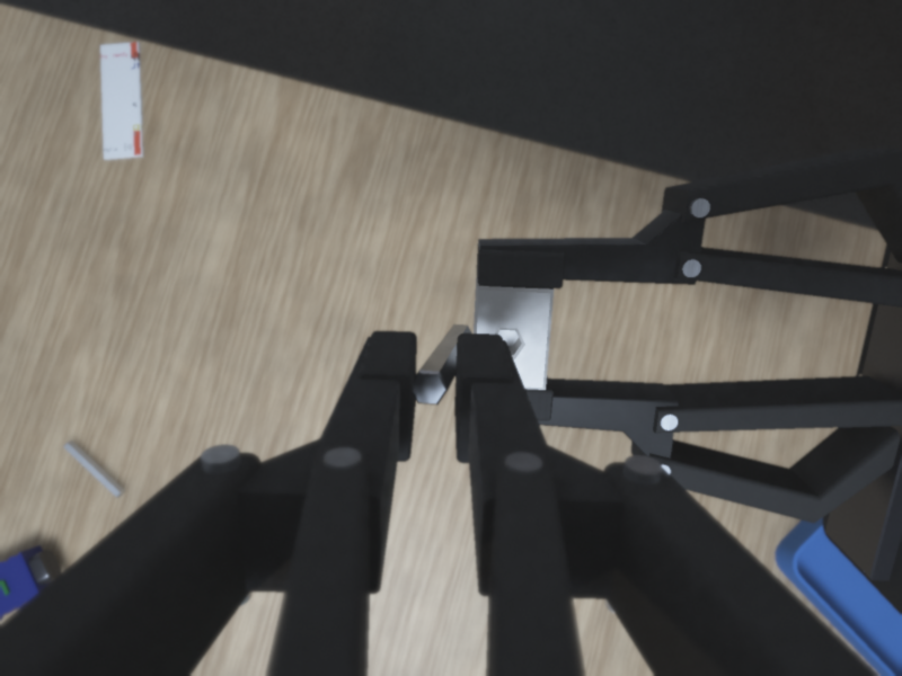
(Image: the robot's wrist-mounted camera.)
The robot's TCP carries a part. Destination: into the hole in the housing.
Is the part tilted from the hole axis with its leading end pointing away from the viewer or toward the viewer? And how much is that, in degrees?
away, 5°

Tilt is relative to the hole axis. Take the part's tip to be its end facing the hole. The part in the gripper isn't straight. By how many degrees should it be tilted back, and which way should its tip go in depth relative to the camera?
5°, tip toward the camera

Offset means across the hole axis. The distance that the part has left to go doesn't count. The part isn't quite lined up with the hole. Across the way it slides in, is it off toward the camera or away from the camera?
toward

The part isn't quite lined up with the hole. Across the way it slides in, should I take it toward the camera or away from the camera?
away

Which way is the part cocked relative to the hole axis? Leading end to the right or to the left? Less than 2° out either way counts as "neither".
right

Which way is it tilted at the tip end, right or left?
right

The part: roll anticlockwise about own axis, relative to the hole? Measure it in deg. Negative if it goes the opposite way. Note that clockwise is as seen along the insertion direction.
0

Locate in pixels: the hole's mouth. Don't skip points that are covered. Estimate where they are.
(507, 343)

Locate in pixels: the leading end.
(460, 336)

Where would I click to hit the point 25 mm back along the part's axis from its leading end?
(447, 356)

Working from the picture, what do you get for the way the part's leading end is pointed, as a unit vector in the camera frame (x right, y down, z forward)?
[0.13, -0.19, 0.97]

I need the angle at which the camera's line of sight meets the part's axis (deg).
12°

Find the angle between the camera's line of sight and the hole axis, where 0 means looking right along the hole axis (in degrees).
17°

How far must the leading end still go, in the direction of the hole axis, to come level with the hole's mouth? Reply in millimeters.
0.5 mm

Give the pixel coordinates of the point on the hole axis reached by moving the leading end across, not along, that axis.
(507, 344)

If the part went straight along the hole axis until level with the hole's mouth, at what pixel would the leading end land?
(460, 335)
